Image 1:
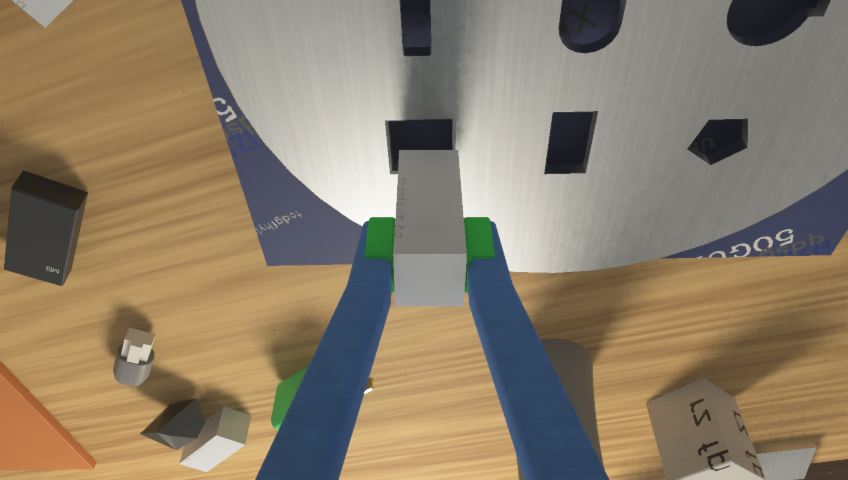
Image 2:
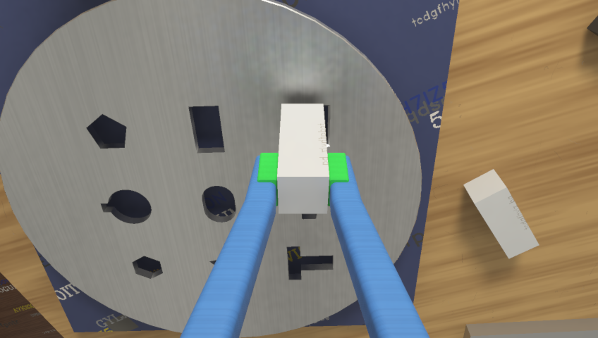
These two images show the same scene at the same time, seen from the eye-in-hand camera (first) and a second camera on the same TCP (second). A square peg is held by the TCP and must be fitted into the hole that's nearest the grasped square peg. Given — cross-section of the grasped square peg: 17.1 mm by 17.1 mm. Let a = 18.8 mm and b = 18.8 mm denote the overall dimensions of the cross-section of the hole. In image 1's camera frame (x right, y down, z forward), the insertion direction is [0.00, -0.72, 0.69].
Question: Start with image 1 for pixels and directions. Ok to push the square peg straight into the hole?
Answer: Not yet. Tilt the square peg's back end 7.2° farther from the camera, pivoting on its leading end. Move the square peg 2.2 mm left and 5.6 mm closer to the camera. Then guide it straight in.
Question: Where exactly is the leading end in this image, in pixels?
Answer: (428, 175)
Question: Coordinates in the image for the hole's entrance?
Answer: (421, 147)
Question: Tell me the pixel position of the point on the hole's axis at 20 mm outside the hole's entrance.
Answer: (421, 192)
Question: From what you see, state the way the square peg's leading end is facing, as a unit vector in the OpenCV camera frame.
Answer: [0.00, -0.63, 0.78]
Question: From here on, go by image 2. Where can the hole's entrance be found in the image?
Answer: (306, 127)
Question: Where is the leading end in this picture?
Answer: (302, 121)
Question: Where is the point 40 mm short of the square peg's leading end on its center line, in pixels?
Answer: (302, 183)
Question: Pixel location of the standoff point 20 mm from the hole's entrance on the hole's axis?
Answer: (307, 149)
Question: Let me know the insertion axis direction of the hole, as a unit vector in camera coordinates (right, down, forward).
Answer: [0.00, -0.53, 0.85]
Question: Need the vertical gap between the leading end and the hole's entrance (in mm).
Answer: 6.0 mm
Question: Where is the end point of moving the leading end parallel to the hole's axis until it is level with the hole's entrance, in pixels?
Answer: (302, 115)
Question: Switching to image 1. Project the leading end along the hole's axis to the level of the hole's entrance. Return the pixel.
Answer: (428, 162)
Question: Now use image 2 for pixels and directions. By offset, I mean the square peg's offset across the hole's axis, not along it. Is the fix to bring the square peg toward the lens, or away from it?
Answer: Away from the lens, 5.7 mm.
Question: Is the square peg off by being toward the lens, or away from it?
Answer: Toward the lens, 5.7 mm.
